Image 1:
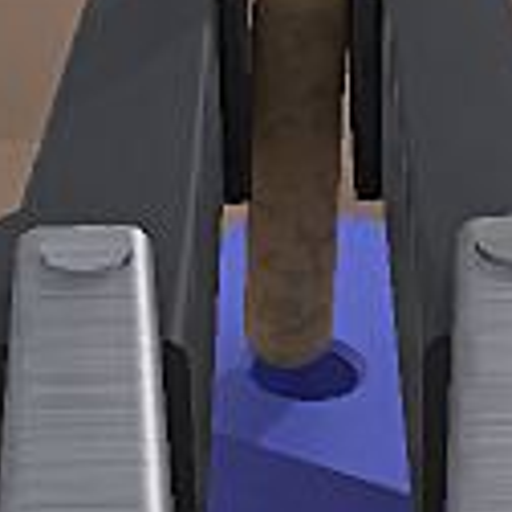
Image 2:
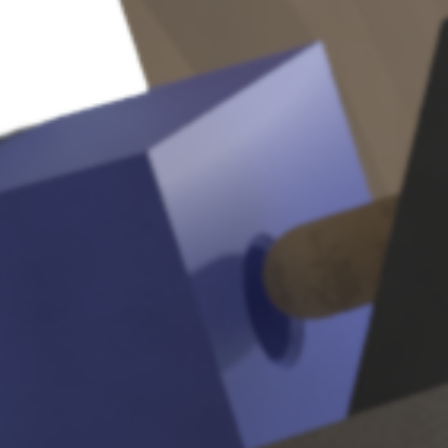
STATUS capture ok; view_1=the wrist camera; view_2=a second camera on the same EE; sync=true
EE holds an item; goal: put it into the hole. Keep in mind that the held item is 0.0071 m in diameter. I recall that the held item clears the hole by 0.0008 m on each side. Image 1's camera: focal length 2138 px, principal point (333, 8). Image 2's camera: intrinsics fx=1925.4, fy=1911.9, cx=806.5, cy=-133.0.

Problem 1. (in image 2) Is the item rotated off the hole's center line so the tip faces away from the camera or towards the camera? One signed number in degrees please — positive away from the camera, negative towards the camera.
+0.7
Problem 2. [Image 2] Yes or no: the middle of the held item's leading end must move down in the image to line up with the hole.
Yes
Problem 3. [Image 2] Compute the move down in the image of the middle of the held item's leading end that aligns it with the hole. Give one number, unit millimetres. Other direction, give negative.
+1.2
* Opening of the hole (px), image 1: (304, 365)
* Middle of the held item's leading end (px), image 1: (287, 361)
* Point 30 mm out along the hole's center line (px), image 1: (336, 14)
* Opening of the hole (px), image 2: (274, 300)
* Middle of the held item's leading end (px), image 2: (269, 285)
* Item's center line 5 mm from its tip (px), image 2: (332, 264)
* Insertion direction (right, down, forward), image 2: [-0.96, 0.27, 0.08]
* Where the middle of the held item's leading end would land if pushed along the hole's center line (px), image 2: (267, 285)
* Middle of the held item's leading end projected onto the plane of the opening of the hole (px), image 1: (287, 363)
